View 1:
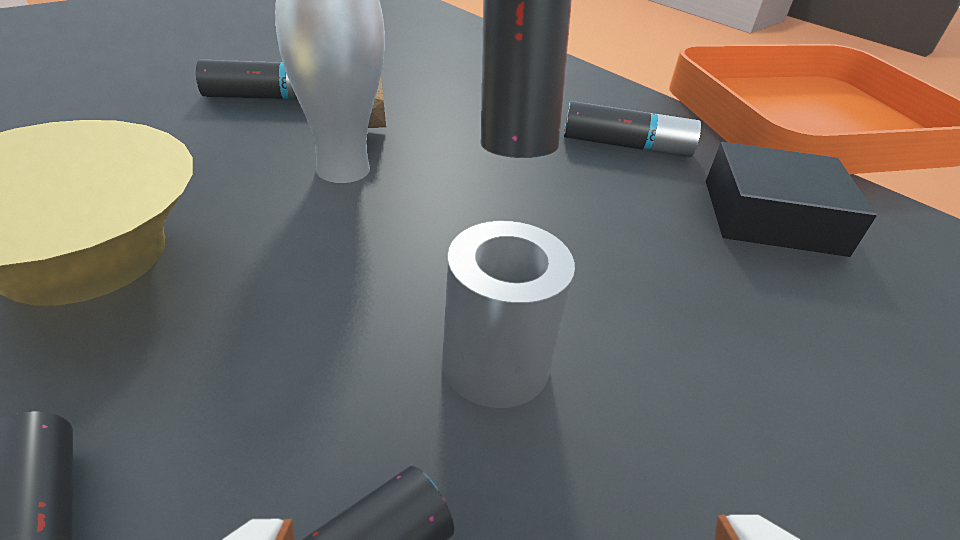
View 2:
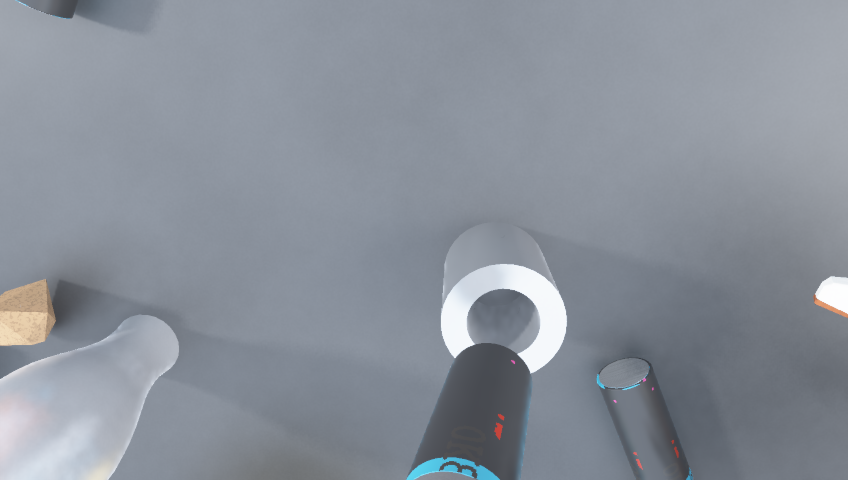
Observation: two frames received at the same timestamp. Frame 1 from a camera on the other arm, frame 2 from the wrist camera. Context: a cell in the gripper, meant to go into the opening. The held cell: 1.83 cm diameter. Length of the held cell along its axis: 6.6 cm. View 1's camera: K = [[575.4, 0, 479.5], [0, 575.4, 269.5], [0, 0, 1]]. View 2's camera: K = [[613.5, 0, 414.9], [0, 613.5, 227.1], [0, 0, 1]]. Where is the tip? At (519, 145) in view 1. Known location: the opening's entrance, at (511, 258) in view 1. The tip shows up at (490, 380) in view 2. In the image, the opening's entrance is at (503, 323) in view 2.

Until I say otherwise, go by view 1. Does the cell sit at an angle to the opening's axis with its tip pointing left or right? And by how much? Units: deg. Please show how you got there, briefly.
Tip at (519, 145)
30 mm back along its center line: (526, 6)
If it were straight, that would be at (537, 12)
The difference has a component of 12.1 px left
At about 4.88 px/mm, that's 12.1 / 4.88 = 2.5 mm
Its tail end leans asin(2.5 / 30) = 5° that way, so its tip points right
Answer: 5° right
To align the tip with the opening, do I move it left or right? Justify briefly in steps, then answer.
Tip at (519, 145), opening at (511, 258)
Gap along the axis ≈ 30.4 mm
Pushed straight in, it lands at (505, 247)
Its miss has a component of 7.7 px left
Scale that way ≈ 3.76 px/mm
Offset = 7.7 / 3.76 = 2.0 mm
Answer: Right
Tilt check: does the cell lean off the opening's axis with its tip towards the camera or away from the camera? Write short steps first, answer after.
If it were straight, the cell would be seen about 62° from end-on
It's seen about 71° from end-on
Its tail end leans 71 - 62 = 9° away from the camera, so its tip points towards the camera
Answer: Towards
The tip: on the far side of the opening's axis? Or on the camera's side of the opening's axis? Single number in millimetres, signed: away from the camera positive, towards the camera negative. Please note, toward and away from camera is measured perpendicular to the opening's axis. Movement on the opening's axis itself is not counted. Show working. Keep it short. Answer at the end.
View 1: tip at (519, 145), opening at (511, 258)
View 2: tip at (490, 380), opening at (503, 323)
Let g be the gap along the axis, d the offset away from view 1's camera, and s the offset to the right in view 1
s ≈ -2.1 mm
In view 1 it looks 26.5 mm out along the axis: 0.78 g + 0.63 d + 0.01 s = 26.5
In view 2 it looks 11.8 mm out along the axis: 0.42 g - 0.53 d - 0.74 s = 11.8
Solving: g = 30.3 mm, d = 4.6 mm
Answer: 4.6
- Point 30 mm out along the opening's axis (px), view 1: (526, 157)
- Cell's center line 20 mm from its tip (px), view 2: (476, 432)
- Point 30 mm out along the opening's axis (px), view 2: (512, 379)
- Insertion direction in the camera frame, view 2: [0.07, -0.27, 0.96]
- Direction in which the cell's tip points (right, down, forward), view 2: [0.24, -0.27, 0.93]
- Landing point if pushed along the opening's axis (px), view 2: (484, 322)
